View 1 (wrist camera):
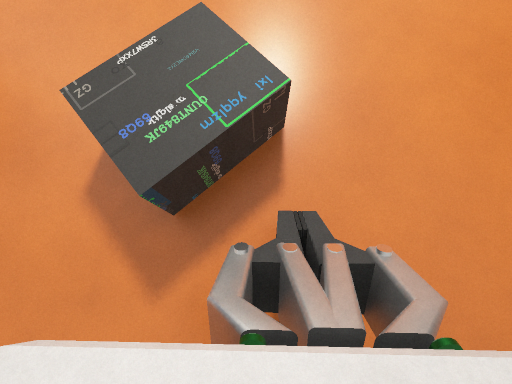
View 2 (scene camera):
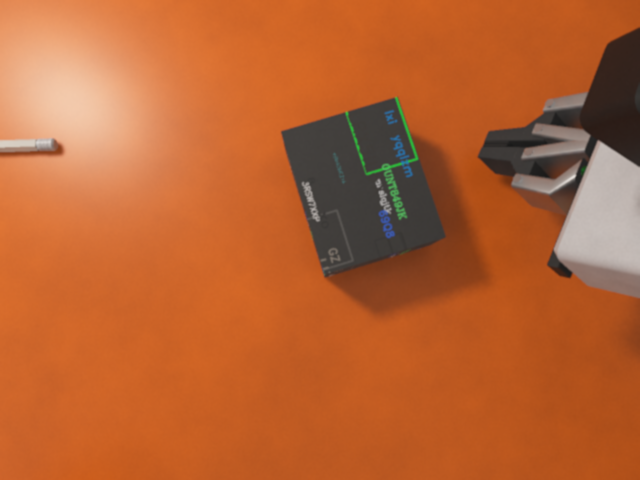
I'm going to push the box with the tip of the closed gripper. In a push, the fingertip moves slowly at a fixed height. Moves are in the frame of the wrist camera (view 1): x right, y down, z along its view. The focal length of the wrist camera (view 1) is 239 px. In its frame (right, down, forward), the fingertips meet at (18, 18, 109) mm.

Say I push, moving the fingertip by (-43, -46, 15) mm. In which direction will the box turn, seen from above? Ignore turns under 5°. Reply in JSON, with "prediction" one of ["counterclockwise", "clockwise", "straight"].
{"prediction": "straight"}

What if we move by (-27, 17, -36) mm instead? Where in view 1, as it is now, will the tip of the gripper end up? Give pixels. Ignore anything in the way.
(227, 306)

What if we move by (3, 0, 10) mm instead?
(299, 227)

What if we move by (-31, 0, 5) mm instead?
(228, 229)

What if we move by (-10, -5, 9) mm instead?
(272, 218)
